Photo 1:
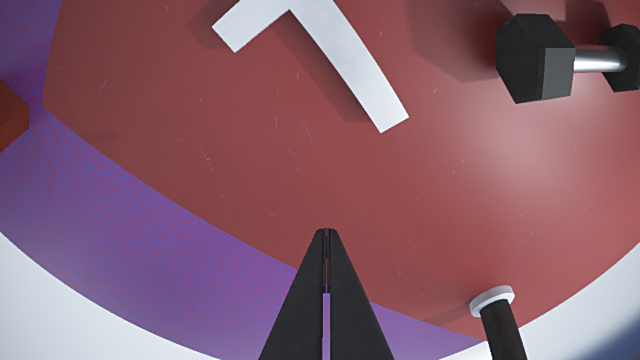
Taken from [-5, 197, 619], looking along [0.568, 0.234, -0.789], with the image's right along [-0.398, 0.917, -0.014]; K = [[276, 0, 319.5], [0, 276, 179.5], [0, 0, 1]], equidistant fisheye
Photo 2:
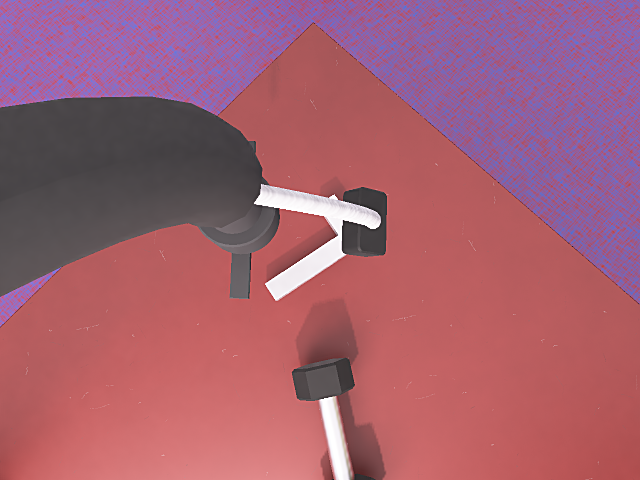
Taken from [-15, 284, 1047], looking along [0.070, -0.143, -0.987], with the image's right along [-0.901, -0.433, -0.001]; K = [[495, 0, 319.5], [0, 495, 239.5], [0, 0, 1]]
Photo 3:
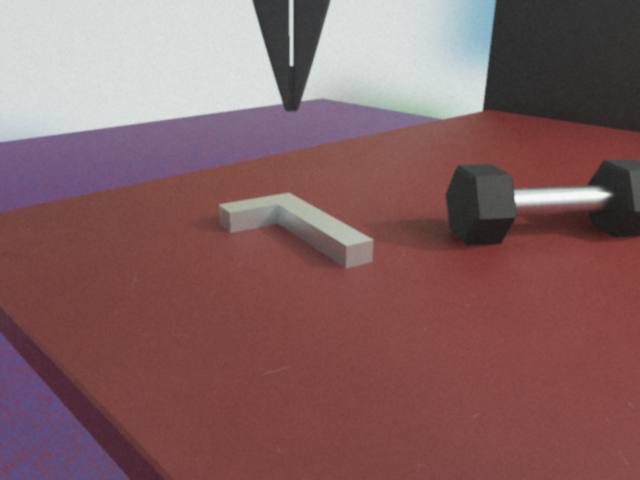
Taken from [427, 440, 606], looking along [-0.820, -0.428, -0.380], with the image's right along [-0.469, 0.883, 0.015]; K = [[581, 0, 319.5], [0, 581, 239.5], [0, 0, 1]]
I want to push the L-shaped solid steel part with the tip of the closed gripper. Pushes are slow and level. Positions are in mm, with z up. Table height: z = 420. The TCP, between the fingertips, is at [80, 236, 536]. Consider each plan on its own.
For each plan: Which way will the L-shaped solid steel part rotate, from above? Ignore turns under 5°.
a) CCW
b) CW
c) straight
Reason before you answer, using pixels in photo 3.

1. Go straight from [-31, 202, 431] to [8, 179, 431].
Center of mass: [296, 223]
Path: [321, 203] to [278, 211]
Looking along the push, its line passes 30 mm right of the center of mass.
Pushing on the right turns it counterclockwise.
Answer: a

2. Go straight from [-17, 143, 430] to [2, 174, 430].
Center of mass: [296, 223]
Path: [259, 198] to [277, 209]
Looking along the push, its line passes 1 mm left of the center of mass.
That leaves almost no lever to turn it.
Answer: c

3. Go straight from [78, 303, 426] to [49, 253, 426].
Center of mass: [296, 223]
Path: [375, 276] to [330, 248]
Looking along the push, its line passes 1 mm left of the center of mass.
That leaves almost no lever to turn it.
Answer: c

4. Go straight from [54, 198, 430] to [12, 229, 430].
Center of mass: [296, 223]
Path: [268, 232] to [326, 224]
Looking along the push, its line passes 13 mm right of the center of mass.
Pushing on the right turns it counterclockwise.
Answer: a

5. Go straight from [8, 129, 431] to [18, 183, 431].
Center of mass: [296, 223]
Path: [232, 202] to [276, 215]
The line of the push goes through the center of mass.
That leaves almost no lever to turn it.
Answer: c
